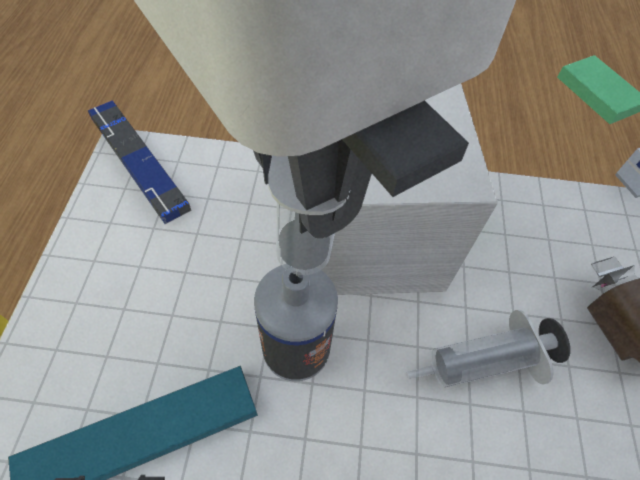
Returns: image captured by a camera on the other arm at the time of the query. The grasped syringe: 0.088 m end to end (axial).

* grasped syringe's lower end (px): (300, 273)
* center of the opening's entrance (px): (296, 277)
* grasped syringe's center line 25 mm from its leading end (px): (304, 241)
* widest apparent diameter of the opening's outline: 15 px
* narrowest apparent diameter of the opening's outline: 13 px
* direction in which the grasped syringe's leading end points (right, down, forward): [-0.08, 0.54, 0.84]
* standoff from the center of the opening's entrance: 4.1 mm
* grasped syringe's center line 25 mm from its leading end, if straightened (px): (301, 241)
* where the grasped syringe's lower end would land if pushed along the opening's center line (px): (300, 278)
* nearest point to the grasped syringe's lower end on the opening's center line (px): (295, 272)
